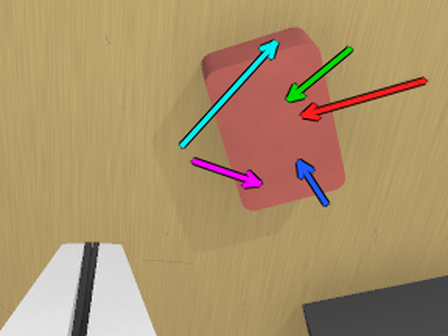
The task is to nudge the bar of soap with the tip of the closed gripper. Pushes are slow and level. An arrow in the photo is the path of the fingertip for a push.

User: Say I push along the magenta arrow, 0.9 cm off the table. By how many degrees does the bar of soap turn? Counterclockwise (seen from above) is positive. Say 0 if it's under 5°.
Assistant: 24

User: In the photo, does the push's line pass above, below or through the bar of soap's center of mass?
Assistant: Below it

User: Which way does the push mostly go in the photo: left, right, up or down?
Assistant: right

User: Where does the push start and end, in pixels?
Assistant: From (194, 161) to (258, 183)
